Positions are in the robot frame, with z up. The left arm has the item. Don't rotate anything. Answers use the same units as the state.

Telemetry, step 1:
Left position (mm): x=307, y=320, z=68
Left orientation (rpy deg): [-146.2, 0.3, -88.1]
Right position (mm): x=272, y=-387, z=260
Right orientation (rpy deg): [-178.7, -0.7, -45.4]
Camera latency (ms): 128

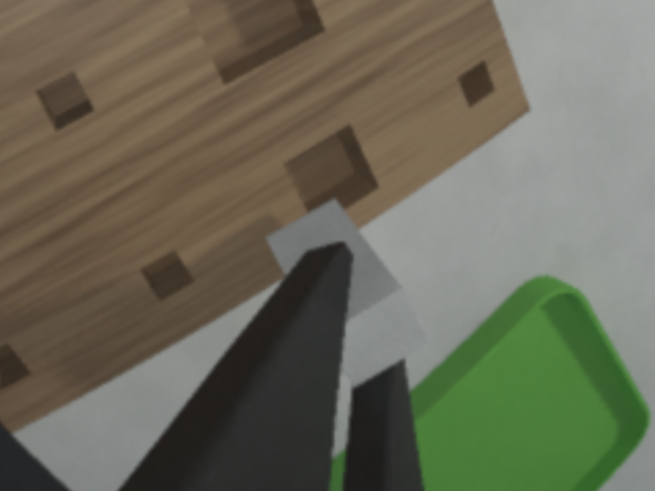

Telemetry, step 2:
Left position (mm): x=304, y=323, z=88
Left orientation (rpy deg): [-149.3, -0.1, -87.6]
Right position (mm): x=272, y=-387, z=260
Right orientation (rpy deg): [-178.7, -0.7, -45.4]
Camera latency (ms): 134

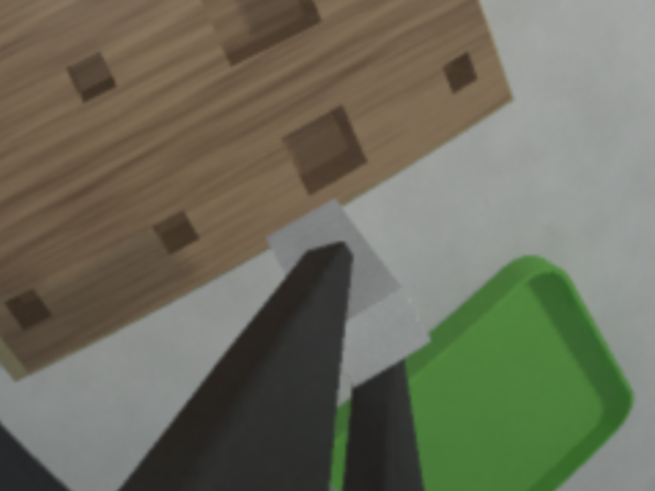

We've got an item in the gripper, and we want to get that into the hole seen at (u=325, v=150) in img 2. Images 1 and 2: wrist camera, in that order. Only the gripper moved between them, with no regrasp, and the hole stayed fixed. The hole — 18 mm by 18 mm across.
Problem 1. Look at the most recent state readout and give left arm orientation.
[-149.3, -0.1, -87.6]
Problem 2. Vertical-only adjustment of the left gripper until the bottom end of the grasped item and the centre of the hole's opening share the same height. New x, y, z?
x=304, y=323, z=60
